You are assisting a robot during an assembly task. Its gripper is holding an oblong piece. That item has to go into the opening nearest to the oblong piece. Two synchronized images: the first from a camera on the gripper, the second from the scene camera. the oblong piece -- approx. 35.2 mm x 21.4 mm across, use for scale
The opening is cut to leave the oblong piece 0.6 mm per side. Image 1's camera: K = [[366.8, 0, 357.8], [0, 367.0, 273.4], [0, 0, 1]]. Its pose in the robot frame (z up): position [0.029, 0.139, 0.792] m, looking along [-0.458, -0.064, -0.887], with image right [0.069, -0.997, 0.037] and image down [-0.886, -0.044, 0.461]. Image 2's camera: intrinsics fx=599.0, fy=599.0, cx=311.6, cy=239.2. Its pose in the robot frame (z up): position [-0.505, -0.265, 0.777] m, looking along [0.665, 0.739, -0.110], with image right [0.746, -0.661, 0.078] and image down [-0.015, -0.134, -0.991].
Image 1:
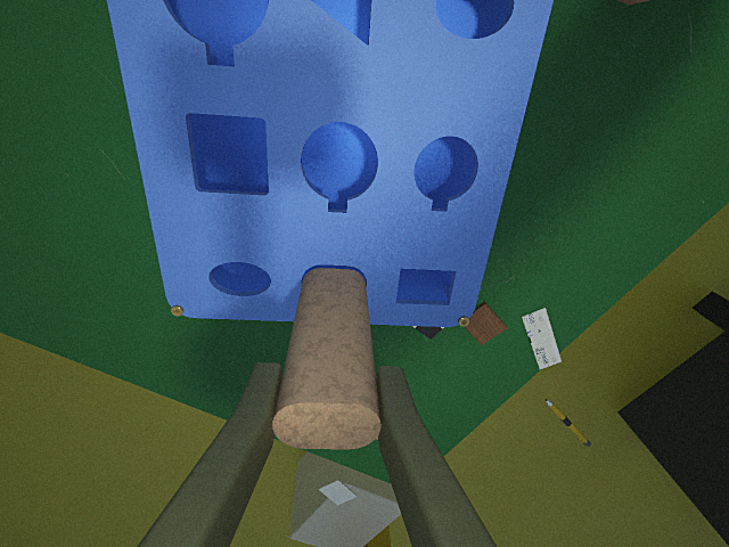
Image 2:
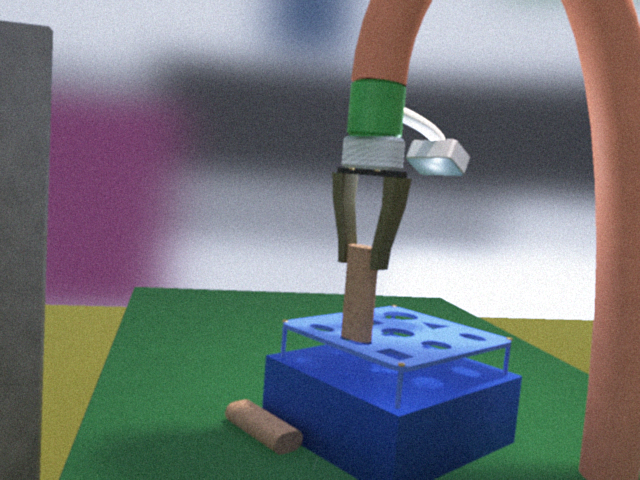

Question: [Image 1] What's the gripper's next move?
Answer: It's lined up and straight, so guide it straight in.
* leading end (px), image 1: (334, 286)
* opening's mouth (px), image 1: (334, 283)
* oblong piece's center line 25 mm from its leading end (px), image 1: (332, 311)
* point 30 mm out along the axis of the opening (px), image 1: (332, 313)
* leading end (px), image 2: (356, 337)
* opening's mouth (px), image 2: (356, 340)
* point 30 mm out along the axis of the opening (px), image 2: (358, 311)
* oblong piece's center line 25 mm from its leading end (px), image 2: (358, 313)
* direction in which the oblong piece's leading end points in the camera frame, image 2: [-0.08, 0.99, 0.11]
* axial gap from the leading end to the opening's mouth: 2.4 mm
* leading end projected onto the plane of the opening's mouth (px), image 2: (355, 340)
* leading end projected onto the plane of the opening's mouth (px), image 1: (334, 283)
